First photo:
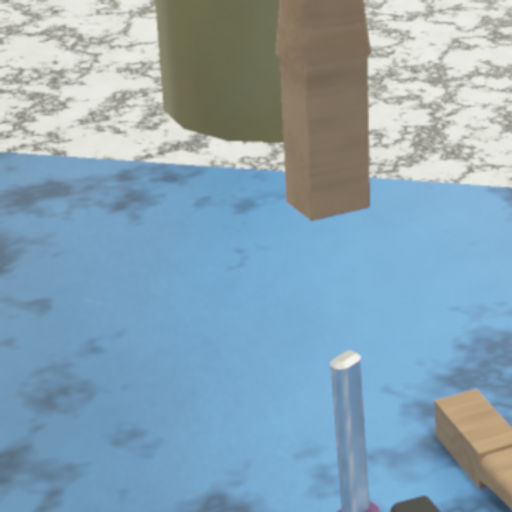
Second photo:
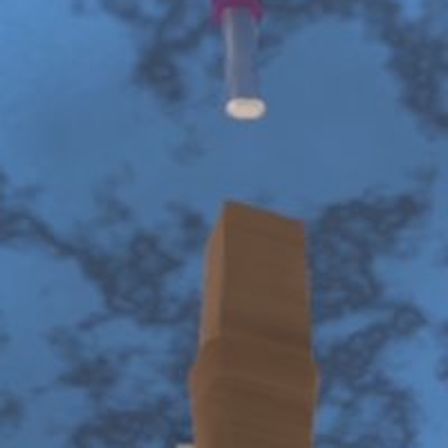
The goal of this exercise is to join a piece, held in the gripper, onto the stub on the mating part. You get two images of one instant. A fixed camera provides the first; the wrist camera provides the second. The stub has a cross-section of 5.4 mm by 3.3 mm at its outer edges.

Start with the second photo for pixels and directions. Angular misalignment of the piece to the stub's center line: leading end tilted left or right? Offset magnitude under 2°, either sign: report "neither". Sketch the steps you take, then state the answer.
Leading end at (254, 234)
30 mm back along its center line: (253, 421)
If it were straight, that would be at (270, 421)
The difference has a component of 17.0 px left
At about 10.19 px/mm, that's 17.0 / 10.19 = 1.7 mm
Its tail end leans asin(1.7 / 30) = 3° that way, so its leading end points right
Final answer: right

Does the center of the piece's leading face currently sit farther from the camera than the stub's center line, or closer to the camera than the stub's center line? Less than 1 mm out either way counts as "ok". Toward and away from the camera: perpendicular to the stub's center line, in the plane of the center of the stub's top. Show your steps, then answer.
The second photo: leading end at (254, 234), stub at (246, 112)
The first photo: leading end at (328, 205), stub at (345, 356)
Let g be the gap along the axis, d the offset away from the second photo's camera, and s the offset to the right in the second photo
s ≈ -0.2 mm
In the second photo it looks 14.7 mm out along the axis: 0.52 g + 0.85 d = 14.7
In the first photo it looks 22.7 mm out along the axis: 0.85 g + 0.34 d - 0.41 s = 22.7
Solving: g = 26.1 mm, d = 1.3 mm
Final answer: farther

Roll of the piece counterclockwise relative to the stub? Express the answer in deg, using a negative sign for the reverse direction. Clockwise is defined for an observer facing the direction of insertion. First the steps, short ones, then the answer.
Across its leading end, its midline runs from (215, 222) to (294, 245)
Matched to the stub, that would run from (212, 232) to (296, 235)
So it's rolled about 18° clockwise
Final answer: -18
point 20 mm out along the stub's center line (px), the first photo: (337, 244)
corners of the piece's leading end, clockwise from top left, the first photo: (284, 202), (345, 189), (371, 208), (310, 222)
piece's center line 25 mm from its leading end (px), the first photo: (323, 44)
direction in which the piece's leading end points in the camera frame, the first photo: [-0.06, 0.87, 0.48]
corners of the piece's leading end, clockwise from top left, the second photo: (226, 196), (306, 220), (282, 269), (204, 247)
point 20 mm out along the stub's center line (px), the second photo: (253, 195)
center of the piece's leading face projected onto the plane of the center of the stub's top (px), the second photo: (245, 120)
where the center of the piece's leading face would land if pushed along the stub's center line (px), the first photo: (339, 353)

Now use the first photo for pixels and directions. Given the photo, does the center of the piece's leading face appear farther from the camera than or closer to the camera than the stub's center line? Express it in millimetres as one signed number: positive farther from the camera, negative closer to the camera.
1.0
